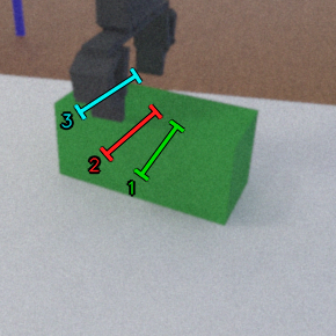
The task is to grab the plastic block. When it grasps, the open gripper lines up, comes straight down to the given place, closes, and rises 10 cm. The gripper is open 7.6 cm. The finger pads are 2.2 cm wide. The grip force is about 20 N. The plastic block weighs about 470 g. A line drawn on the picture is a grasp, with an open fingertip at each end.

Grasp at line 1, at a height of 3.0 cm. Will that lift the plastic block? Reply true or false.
true
